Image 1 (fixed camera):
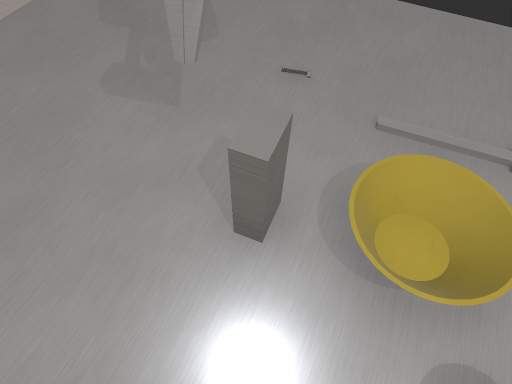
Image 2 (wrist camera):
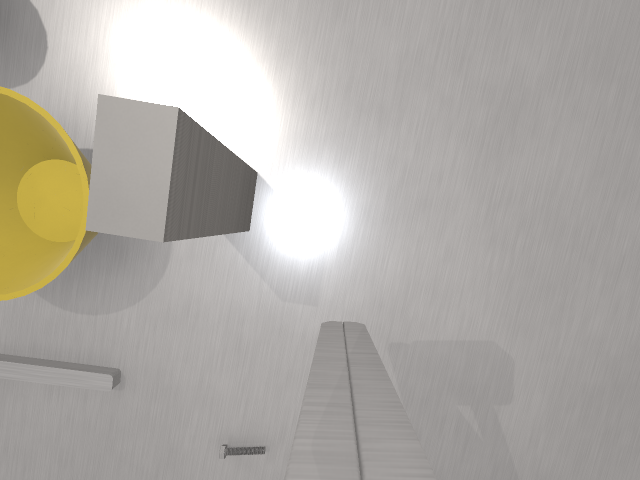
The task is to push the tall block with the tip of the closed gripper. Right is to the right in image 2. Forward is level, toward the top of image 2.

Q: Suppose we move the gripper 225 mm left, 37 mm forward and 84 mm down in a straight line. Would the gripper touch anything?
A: Yes.
